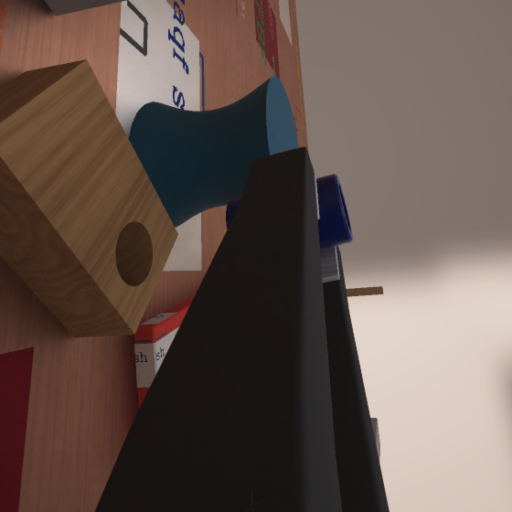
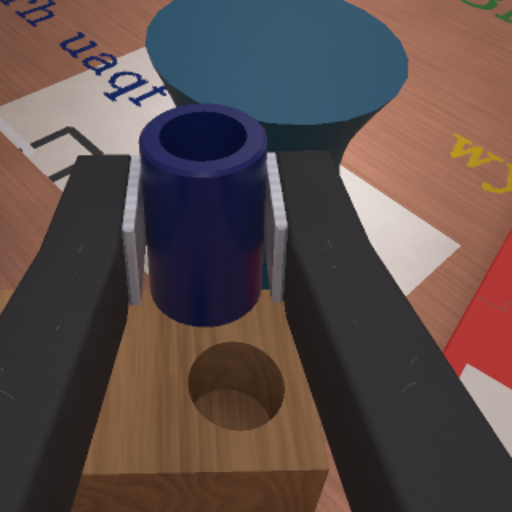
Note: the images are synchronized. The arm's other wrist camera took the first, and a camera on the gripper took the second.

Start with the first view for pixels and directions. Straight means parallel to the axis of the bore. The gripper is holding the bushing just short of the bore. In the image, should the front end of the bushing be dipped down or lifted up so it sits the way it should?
up
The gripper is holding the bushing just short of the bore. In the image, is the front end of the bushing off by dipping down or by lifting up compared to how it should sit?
down
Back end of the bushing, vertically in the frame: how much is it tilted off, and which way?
7°, up
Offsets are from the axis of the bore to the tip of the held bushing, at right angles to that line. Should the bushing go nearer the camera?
No
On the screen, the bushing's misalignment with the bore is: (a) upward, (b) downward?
(a) upward
